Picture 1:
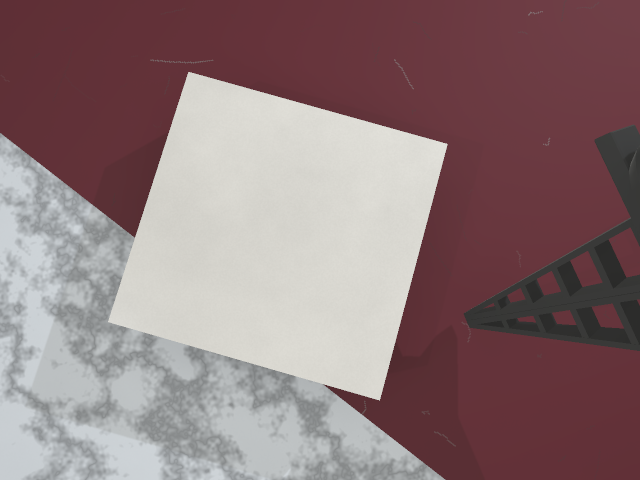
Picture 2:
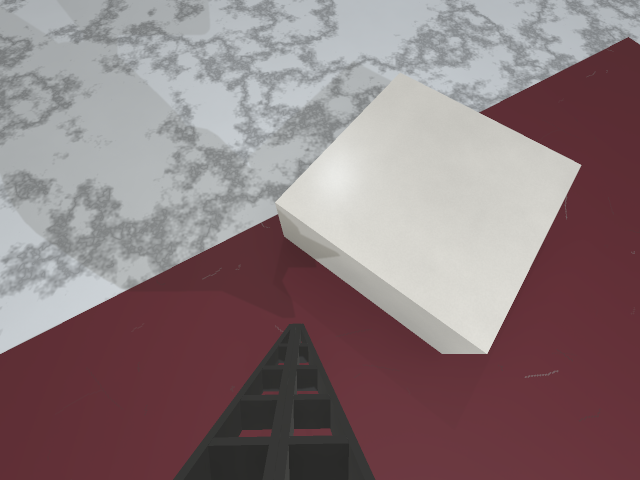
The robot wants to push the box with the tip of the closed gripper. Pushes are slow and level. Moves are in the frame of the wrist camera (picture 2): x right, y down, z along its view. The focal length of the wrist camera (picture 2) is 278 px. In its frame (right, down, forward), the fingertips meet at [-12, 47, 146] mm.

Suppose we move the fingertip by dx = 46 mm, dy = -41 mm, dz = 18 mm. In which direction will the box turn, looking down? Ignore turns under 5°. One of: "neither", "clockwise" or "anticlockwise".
neither
